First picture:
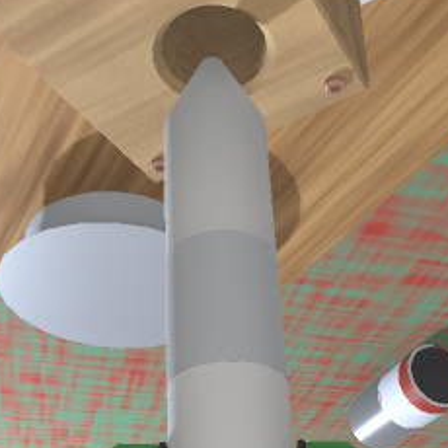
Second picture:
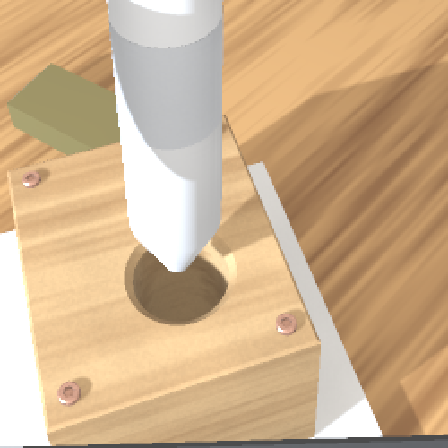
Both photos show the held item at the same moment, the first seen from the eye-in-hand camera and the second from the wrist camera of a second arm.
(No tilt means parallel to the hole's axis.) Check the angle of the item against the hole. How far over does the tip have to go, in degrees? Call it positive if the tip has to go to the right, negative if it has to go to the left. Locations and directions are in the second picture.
+3°
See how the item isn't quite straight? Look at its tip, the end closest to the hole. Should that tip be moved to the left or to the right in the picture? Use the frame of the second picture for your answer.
Right
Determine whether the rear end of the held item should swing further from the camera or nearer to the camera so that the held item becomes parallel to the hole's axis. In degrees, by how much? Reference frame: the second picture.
1° nearer
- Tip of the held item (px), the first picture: [211, 67]
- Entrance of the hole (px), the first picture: [214, 57]
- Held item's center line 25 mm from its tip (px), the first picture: [216, 164]
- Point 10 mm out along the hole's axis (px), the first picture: [214, 95]
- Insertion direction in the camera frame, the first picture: [-0.03, -0.92, 0.40]
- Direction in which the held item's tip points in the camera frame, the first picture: [-0.06, -0.90, 0.43]
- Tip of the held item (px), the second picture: [177, 263]
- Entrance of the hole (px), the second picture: [180, 272]
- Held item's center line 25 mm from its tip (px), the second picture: [174, 188]
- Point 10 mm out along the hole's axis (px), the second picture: [177, 246]
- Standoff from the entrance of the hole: 0.30 cm
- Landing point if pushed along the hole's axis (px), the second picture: [178, 270]
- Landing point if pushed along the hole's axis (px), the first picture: [211, 55]
